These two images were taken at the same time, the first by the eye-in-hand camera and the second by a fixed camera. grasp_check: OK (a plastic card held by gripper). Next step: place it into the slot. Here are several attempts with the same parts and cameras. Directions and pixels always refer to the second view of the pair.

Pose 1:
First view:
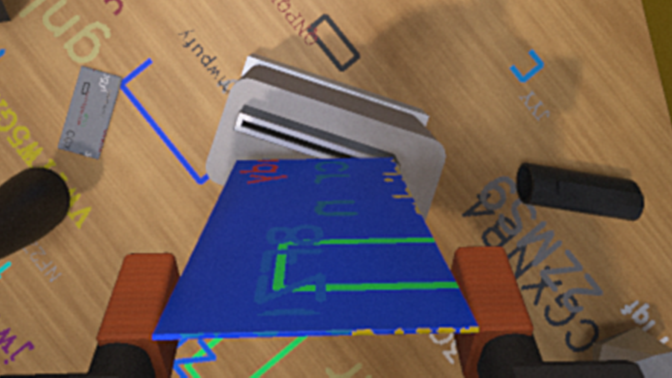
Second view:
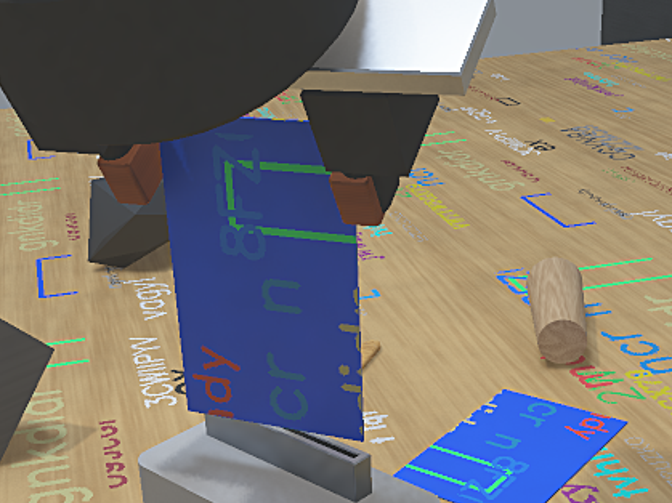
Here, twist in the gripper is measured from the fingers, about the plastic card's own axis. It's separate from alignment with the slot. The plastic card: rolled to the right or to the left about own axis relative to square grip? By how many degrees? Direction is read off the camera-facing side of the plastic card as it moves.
0°

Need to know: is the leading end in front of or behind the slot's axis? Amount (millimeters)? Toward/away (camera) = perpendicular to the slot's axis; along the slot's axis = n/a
2.8 mm in front

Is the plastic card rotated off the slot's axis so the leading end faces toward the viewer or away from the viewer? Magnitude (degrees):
0°

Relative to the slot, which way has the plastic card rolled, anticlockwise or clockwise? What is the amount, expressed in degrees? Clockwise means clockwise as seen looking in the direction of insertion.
19° anticlockwise

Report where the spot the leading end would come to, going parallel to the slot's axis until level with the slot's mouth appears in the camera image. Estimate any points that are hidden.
(273, 430)

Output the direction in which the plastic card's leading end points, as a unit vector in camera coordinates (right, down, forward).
[0.06, 0.91, 0.41]

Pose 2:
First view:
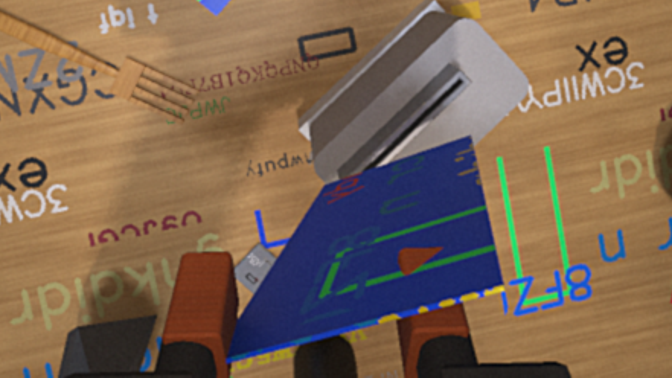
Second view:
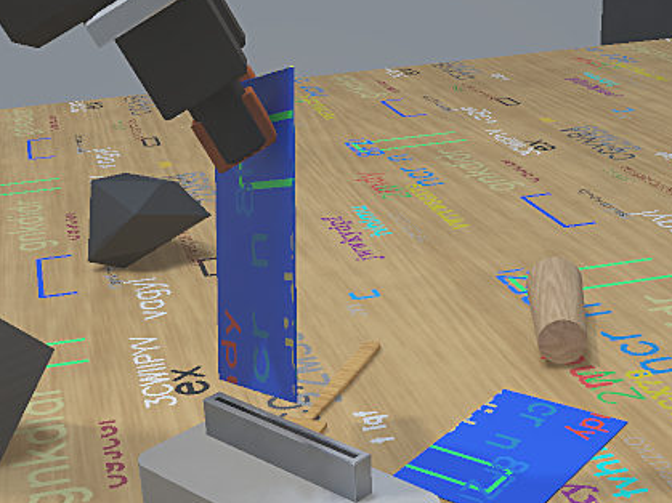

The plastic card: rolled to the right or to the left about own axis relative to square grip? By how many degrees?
22° right

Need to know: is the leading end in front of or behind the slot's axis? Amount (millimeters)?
6.1 mm behind

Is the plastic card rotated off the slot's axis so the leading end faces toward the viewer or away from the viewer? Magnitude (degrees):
18° toward

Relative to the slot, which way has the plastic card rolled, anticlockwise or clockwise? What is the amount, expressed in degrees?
20° clockwise

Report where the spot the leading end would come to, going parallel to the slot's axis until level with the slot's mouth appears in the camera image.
(257, 416)

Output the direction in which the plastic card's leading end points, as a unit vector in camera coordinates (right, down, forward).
[0.01, 0.99, 0.10]

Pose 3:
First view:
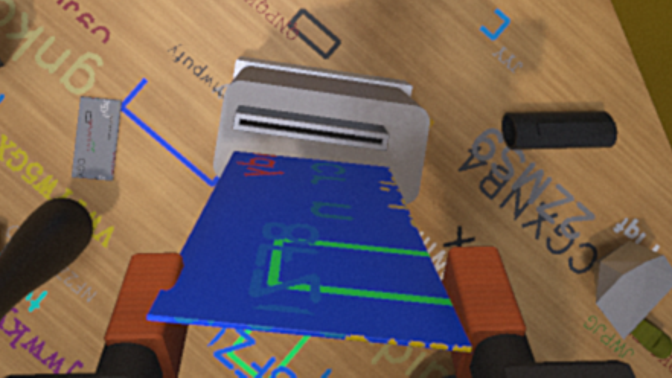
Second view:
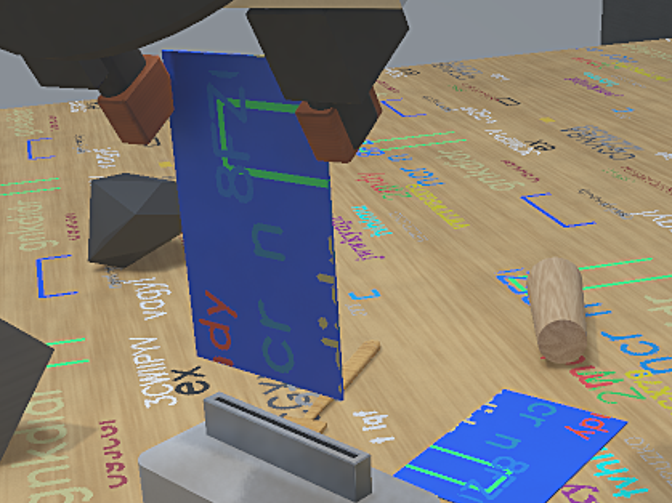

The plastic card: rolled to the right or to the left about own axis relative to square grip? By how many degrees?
7° left

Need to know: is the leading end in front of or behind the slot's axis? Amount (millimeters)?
3.4 mm in front

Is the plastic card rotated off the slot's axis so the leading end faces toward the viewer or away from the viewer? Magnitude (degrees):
2° toward

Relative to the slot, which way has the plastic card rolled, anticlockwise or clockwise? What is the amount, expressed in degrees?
2° anticlockwise

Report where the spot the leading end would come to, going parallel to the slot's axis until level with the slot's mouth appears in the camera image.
(270, 431)

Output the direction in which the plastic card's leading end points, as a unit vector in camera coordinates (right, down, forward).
[0.08, 0.92, 0.38]

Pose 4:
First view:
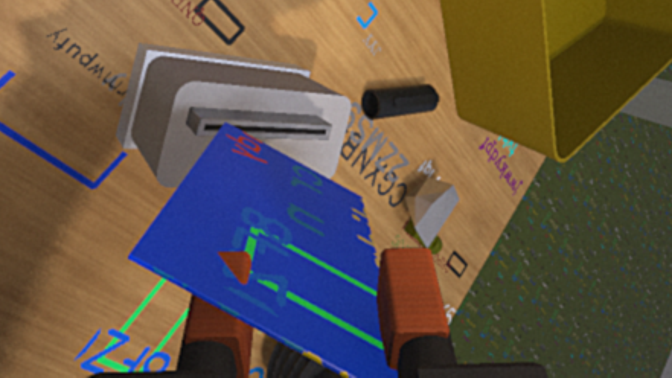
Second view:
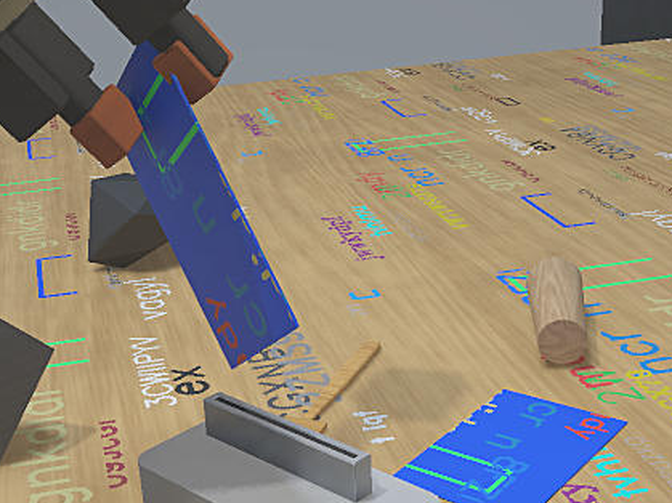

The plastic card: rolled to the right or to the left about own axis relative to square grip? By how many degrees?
30° left

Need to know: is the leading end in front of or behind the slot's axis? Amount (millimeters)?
0.9 mm behind

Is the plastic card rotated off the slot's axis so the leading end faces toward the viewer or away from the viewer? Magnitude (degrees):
27° toward

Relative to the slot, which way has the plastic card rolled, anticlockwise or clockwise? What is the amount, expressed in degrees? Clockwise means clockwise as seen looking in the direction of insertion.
15° clockwise

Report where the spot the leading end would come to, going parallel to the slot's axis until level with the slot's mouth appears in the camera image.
(268, 424)

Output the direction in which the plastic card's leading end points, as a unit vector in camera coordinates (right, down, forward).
[0.44, 0.90, -0.04]
